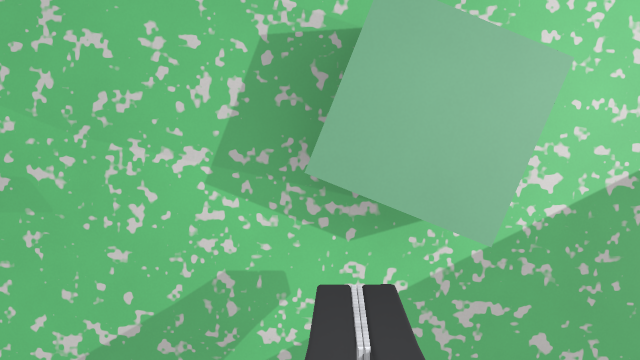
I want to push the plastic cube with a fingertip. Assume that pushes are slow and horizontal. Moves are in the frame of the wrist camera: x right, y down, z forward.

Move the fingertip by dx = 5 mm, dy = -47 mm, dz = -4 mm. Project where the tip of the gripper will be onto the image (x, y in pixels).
(375, 136)

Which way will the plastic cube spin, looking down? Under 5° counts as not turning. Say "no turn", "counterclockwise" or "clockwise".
clockwise

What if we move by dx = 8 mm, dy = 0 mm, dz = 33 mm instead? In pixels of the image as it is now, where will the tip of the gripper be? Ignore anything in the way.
(371, 276)

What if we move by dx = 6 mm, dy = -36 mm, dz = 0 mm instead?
(377, 173)

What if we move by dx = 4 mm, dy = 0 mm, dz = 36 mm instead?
(360, 274)

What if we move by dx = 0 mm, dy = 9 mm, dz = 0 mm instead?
(355, 331)

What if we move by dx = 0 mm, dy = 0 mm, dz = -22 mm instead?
(362, 322)

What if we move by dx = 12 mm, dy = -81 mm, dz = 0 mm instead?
(396, 17)
